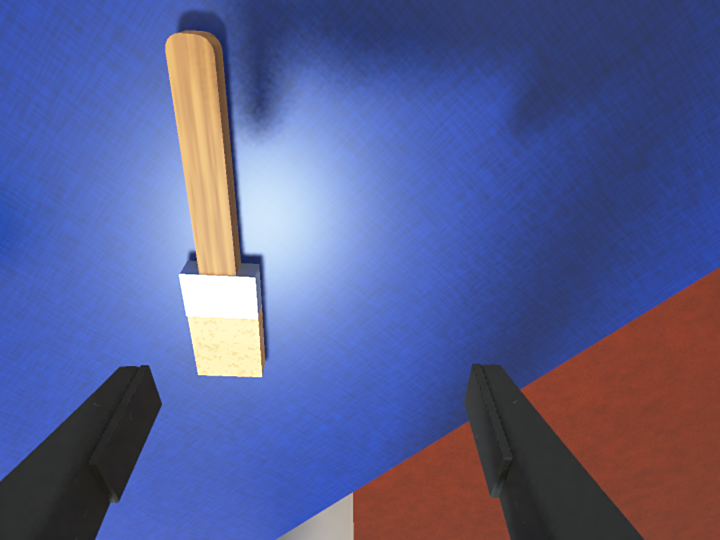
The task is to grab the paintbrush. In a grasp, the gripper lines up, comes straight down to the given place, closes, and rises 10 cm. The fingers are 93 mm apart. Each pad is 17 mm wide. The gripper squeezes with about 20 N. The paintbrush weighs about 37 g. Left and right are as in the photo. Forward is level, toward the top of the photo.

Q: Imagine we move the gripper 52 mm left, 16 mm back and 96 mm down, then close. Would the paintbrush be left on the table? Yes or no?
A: No
